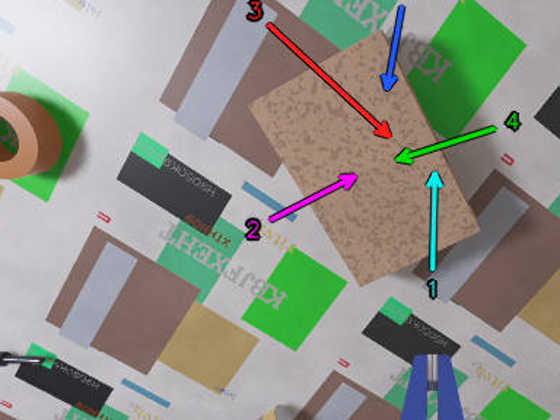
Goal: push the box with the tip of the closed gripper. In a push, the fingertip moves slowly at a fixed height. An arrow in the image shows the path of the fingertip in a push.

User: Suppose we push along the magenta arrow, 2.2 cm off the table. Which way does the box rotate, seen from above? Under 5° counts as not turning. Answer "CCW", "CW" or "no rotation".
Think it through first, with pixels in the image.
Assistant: The push goes from [271, 219] to [354, 176].
In the image, it goes mostly right.
The center of mass is at [372, 166].
The push's line passes through the center of mass.
Pushing right, through the center of mass, slides it with almost no turn.
Answer: no rotation
